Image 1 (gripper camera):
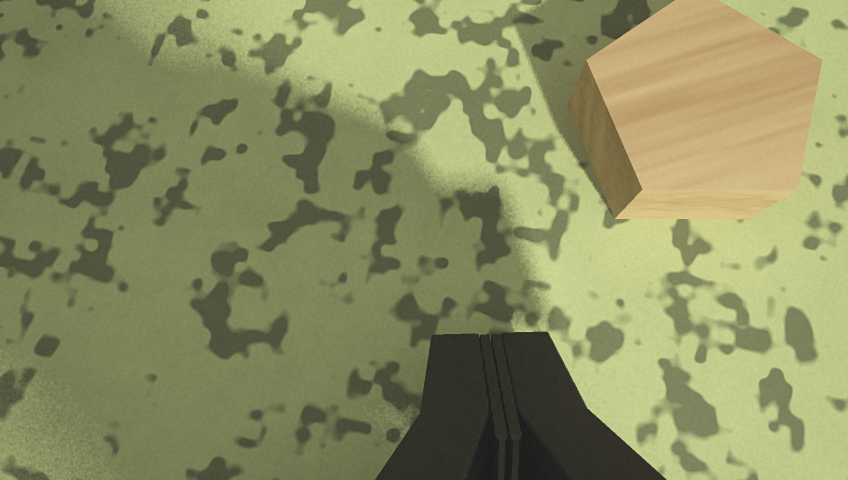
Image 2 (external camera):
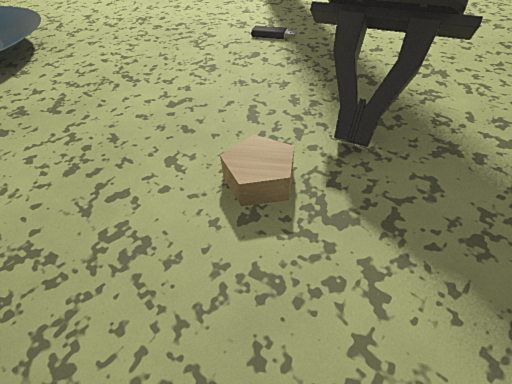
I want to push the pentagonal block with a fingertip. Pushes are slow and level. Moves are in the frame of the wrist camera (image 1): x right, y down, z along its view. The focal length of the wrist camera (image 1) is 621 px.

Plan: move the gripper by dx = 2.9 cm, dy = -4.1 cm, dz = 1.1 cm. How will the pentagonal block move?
It slides along with almost no turn.

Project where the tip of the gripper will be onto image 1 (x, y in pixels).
(630, 157)

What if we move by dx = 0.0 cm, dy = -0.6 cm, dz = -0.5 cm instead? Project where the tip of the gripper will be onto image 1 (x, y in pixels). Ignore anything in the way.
(492, 347)

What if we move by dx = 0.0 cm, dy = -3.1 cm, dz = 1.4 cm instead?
(482, 209)
